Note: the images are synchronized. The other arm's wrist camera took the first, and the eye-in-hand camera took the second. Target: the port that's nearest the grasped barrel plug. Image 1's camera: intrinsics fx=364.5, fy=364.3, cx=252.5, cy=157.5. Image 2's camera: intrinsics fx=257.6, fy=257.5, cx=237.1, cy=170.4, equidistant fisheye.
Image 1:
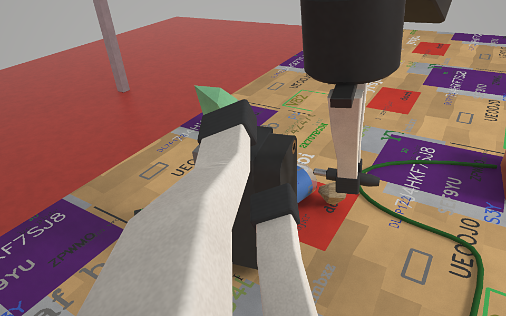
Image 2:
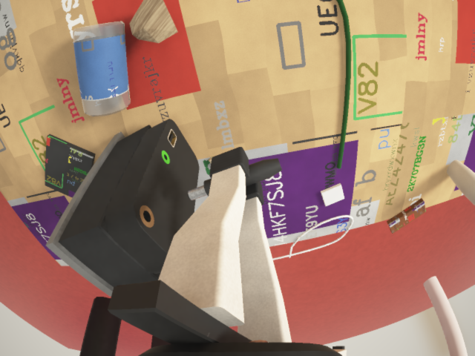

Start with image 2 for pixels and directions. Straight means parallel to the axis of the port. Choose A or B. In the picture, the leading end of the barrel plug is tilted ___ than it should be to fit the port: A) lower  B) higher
B
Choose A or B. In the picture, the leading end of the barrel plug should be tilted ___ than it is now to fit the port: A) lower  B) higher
A
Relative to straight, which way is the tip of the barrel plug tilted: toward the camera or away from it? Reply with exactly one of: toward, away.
toward
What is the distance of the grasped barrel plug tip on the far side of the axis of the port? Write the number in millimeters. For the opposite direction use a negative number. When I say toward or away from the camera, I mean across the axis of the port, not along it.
17.4
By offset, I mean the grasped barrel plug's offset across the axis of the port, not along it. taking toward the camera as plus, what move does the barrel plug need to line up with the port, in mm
+17.4 mm
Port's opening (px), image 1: x=293, y=146
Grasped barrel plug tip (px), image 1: x=313, y=171
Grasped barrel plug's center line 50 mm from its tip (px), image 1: x=379, y=182
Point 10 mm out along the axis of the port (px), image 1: x=306, y=148
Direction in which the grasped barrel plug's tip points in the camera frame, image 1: [-0.93, -0.15, 0.34]
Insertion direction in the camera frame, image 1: [-0.94, -0.13, 0.31]
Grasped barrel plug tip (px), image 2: x=189, y=195
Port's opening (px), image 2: x=147, y=216
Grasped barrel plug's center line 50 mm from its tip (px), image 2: x=279, y=164
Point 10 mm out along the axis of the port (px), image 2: x=163, y=210
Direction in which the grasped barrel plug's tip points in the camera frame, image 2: [-0.93, 0.33, 0.17]
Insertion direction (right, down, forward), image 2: [-0.91, 0.36, 0.19]
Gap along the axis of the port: 18.1 mm
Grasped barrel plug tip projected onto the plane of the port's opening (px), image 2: x=161, y=206
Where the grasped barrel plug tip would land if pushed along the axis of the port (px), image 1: x=291, y=168
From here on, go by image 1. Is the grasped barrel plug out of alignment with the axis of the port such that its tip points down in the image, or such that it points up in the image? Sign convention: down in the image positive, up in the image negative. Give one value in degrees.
-1
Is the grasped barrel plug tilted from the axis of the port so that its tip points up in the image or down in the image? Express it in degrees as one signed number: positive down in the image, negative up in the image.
-1
